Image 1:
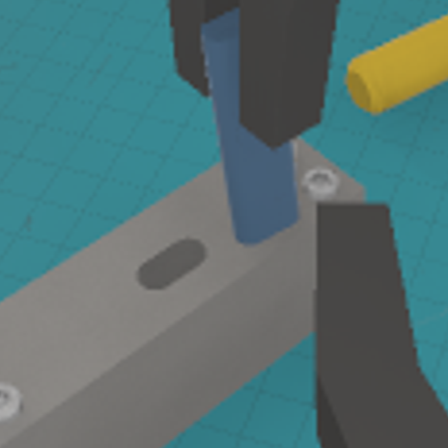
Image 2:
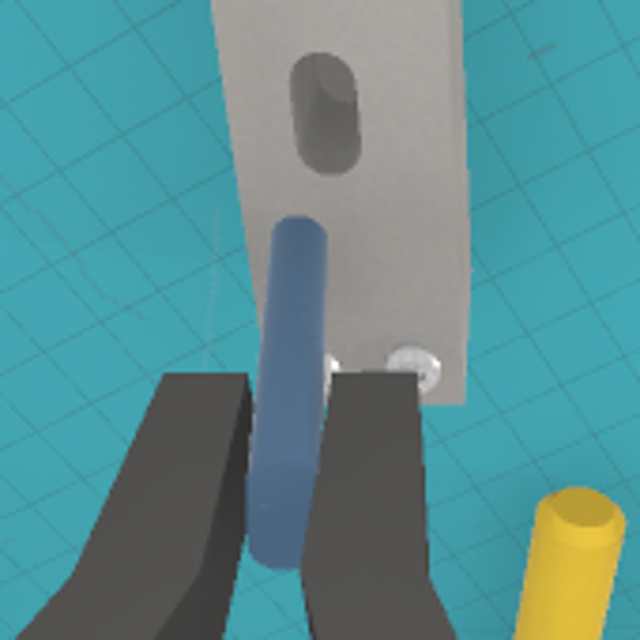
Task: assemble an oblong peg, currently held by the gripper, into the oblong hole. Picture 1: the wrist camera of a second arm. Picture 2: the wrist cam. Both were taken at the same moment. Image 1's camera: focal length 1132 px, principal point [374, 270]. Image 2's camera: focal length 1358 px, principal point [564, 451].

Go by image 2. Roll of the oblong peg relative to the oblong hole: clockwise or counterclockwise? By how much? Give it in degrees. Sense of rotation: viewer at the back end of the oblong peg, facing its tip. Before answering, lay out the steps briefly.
Across its tip, its midline runs from [270, 265] to [327, 268]
Matched to the oblong hole, that would run from [270, 268] to [326, 265]
So it's rolled about 7° clockwise
So: 7 degrees clockwise

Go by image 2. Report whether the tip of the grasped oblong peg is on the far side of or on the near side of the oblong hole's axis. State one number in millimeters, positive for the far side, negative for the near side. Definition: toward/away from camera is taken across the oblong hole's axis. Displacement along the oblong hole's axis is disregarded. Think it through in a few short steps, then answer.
Image 2: tip at [298, 267], oblong hole at [325, 115]
Image 1: tip at [266, 224], oblong hole at [172, 263]
Let g be the gap along the axis, d the offset away from image 2's camera, and s the offset to the right in image 2
s ≈ 1.3 mm
In image 2 it looks 15.7 mm out along the axis: 0.41 g + 0.91 d - 0.01 s = 15.7
In image 1 it looks 4.0 mm out along the axis: 0.63 g + 0.16 d + 0.76 s = 4.0
Solving: g = 0.4 mm, d = 17.1 mm
So: 17.1

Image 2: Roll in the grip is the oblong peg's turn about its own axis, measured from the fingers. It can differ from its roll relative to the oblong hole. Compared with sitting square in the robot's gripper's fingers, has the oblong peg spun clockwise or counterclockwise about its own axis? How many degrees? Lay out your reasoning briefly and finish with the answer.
Across its tip, its midline runs from [270, 265] to [327, 268]
Square in the fingers, that would run from [270, 268] to [326, 265]
So it's rolled about 7° clockwise
So: 7 degrees clockwise

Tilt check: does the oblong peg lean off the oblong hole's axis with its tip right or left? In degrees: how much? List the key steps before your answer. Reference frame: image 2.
Tip at [298, 267]
30 mm back along its center line: [288, 439]
If it were straight, that would be at [254, 436]
The difference has a component of 33.6 px right
At about 11.7 px/mm, that's 33.6 / 11.7 = 2.9 mm
Its back end leans asin(2.9 / 30) = 6° that way, so its tip points left
So: 6 degrees left

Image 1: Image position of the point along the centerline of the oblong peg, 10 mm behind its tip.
[260, 179]

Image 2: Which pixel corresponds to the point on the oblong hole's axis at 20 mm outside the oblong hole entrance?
[299, 209]

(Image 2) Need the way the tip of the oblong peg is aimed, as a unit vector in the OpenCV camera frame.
[-0.12, -0.61, 0.78]

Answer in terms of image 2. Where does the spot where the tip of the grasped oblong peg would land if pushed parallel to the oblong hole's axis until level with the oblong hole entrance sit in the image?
[299, 265]

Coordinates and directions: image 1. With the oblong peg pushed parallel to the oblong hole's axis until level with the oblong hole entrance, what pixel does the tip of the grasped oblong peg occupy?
[266, 225]

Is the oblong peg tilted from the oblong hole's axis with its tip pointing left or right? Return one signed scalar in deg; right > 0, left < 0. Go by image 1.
2
